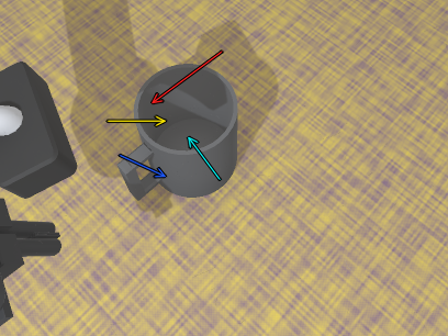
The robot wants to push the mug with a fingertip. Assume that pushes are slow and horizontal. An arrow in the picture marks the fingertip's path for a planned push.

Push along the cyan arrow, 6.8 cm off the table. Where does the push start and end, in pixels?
From [219, 179] to [188, 137]

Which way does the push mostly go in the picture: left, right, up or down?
up

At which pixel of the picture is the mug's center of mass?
[185, 141]

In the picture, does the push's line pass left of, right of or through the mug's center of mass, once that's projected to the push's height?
Through it

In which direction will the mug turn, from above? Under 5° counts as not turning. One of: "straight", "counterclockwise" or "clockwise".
straight
